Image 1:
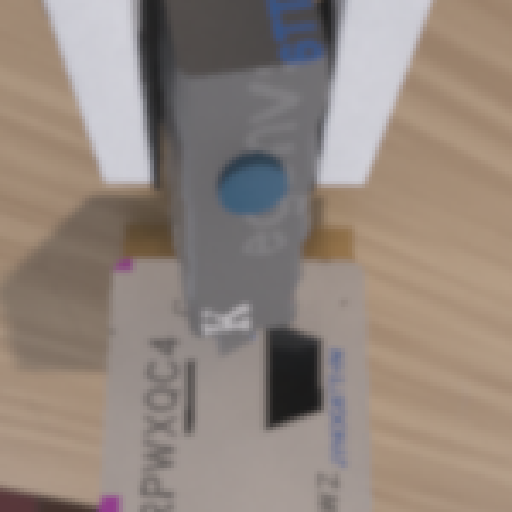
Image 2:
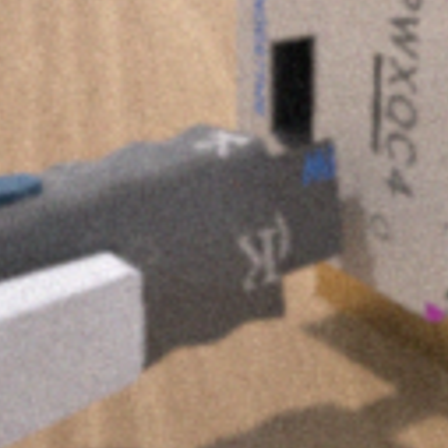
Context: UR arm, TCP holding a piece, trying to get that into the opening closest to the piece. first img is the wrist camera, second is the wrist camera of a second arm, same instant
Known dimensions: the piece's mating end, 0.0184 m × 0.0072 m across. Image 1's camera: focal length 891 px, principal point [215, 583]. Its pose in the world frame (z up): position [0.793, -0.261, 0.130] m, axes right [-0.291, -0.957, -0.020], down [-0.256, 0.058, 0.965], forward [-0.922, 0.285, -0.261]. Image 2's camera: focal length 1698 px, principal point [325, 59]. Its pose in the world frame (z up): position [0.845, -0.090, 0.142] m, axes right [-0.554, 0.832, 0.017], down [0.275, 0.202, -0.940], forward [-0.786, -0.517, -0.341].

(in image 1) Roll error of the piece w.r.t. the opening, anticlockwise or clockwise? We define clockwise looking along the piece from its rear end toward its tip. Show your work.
Across its tip, its midline runs from [213, 317] to [249, 312]
Matched to the opening, that would run from [213, 314] to [249, 314]
So it's rolled about 10° anticlockwise
=> Anticlockwise

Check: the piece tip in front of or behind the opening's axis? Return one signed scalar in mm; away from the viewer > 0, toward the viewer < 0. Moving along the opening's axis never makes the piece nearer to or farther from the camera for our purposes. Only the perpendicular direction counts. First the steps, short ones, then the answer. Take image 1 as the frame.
Image 1: tip at [231, 314], opening at [293, 374]
Image 2: tip at [324, 191], opening at [291, 97]
Let g be the gap along the axis, d the offset away from image 1's camera, and s the offset to the right in image 1
s ≈ -12.8 mm
In image 1 it looks 9.3 mm out along the axis: 0.48 g + 0.87 d + 0.07 s = 9.3
In image 2 it looks -0.9 mm out along the axis: 0.81 g + 0.3 d + 0.51 s = -0.9
Solving: g = 3.3 mm, d = 9.9 mm
=> +9.9

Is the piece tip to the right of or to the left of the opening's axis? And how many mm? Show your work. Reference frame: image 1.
Tip at [231, 314], opening at [293, 374]
Gap along the axis ≈ 3.2 mm
Pushed straight in, it lands at [231, 323]
Its miss has a component of 66.2 px to the left
Scale that way ≈ 5.19 px/mm
Offset = 66.2 / 5.19 = 12.8 mm
=> Left, 12.8 mm
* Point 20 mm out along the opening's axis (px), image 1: [302, 316]
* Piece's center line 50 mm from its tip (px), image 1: [234, 112]
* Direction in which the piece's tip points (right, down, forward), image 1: [0.01, 0.26, 0.97]
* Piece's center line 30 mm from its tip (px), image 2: [161, 245]
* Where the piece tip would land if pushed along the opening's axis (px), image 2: [340, 185]

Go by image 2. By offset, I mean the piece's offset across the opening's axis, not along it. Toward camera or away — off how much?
5.5 mm toward the camera.

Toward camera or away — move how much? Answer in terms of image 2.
5.5 mm away from the camera.
